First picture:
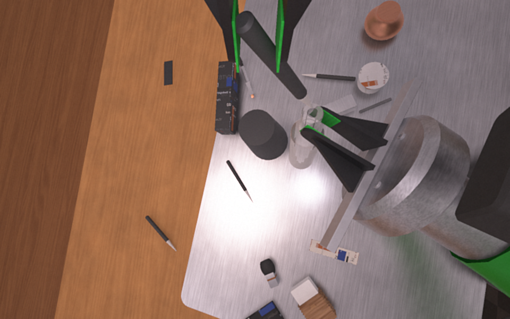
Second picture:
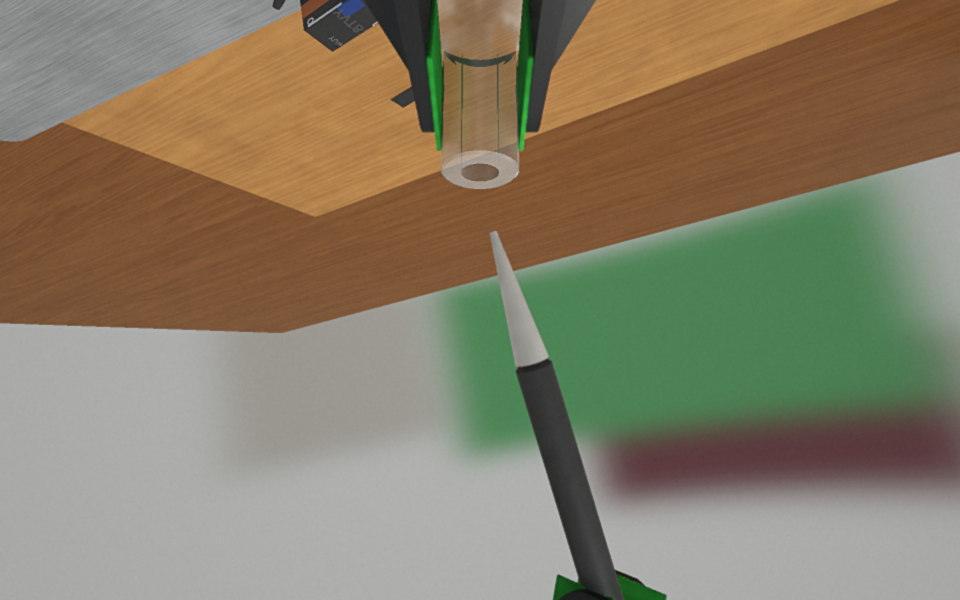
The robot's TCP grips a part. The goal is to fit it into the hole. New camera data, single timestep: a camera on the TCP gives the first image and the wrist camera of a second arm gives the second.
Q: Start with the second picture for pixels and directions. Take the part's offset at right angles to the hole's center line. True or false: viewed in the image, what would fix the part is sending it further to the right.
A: False

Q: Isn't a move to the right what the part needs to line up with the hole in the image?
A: No

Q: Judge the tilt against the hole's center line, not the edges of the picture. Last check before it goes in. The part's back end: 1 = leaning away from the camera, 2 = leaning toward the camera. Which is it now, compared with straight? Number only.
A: 1

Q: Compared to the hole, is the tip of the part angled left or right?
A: Left.

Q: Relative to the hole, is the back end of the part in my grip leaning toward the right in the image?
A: Yes
